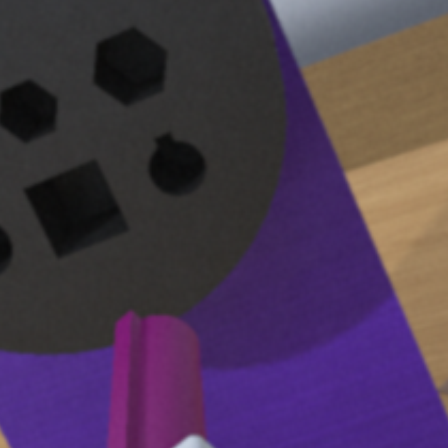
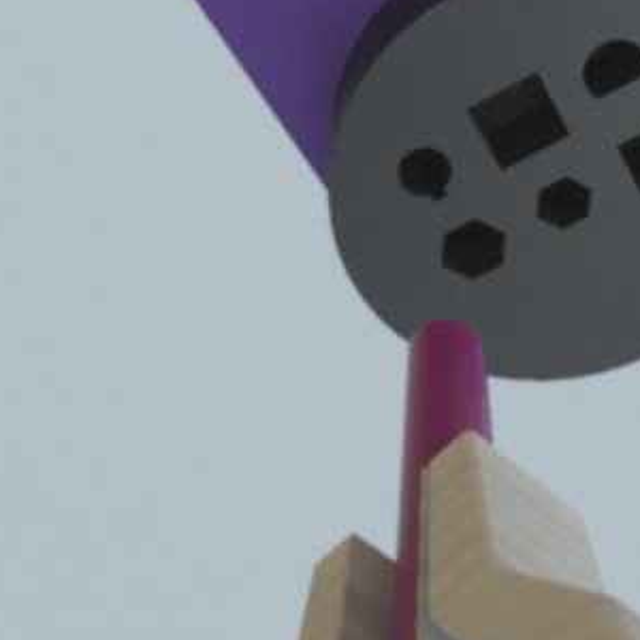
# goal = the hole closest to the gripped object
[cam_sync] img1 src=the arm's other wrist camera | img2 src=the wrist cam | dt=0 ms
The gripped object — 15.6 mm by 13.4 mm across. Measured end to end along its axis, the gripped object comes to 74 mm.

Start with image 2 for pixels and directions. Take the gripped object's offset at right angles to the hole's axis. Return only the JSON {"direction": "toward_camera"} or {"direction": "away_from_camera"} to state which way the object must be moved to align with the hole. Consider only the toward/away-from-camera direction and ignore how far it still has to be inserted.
{"direction": "away_from_camera"}
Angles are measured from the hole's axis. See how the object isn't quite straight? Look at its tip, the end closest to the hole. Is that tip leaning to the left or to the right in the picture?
Right
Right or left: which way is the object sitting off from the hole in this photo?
left
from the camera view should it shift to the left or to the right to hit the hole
to the right
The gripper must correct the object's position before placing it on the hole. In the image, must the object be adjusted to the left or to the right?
To the right
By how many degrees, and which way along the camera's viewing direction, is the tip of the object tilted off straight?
5° away from the camera
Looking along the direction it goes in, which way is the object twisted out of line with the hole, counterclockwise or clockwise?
It's twisted 19° counterclockwise out of line.
